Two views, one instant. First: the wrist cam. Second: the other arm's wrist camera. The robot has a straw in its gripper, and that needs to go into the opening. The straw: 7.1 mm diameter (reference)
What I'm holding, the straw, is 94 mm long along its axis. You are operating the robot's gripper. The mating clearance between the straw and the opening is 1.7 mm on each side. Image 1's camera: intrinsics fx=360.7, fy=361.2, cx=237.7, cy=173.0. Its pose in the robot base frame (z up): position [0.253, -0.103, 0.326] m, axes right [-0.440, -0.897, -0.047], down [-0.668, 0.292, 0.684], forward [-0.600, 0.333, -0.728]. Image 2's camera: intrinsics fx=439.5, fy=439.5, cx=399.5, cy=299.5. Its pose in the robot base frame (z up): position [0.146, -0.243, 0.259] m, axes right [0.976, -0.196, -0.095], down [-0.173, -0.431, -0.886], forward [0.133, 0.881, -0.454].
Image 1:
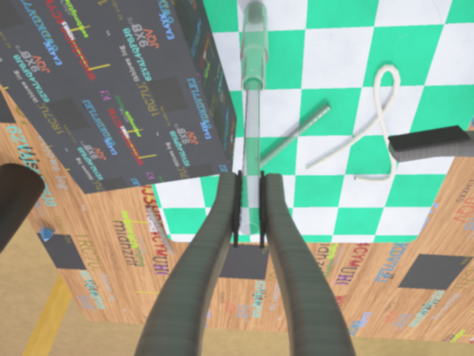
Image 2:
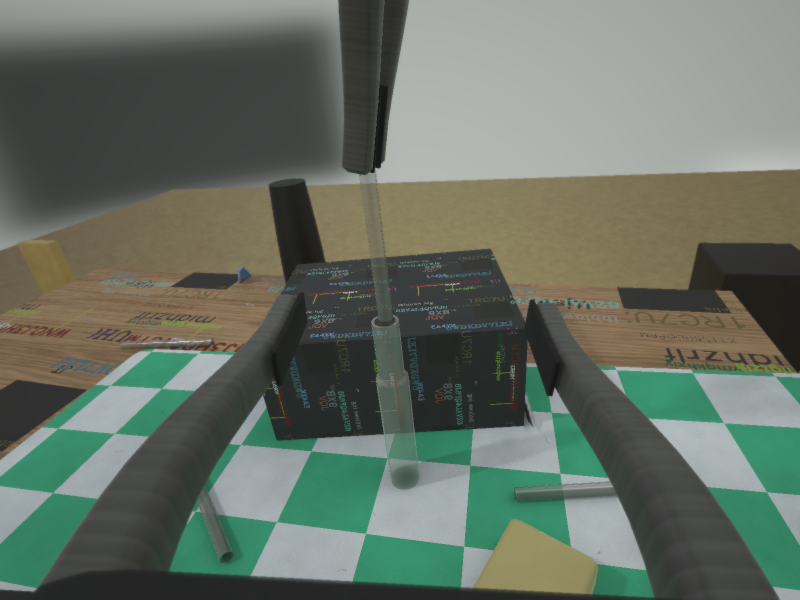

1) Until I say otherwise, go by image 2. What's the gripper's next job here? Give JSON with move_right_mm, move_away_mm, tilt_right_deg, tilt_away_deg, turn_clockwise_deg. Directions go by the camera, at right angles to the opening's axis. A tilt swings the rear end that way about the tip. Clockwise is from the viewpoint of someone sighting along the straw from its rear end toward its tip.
{"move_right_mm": -0.6, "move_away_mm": 0.3, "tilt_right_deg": 0, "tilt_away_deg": 0, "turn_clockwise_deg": 0}
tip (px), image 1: (253, 86)
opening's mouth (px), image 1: (253, 86)
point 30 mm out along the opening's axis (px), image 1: (252, 118)
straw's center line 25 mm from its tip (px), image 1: (252, 113)
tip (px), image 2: (385, 317)
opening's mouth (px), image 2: (384, 321)
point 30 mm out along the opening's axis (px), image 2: (377, 263)
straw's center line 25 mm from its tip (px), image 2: (379, 270)
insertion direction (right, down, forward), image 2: [0.10, 0.89, 0.45]
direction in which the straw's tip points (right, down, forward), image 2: [0.10, 0.88, 0.46]
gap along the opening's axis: 1.9 mm
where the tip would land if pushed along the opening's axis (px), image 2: (386, 321)
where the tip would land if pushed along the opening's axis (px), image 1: (253, 84)
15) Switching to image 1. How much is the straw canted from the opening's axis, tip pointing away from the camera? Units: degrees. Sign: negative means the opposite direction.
0.0
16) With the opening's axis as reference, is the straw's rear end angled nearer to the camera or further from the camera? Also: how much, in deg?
0.0°
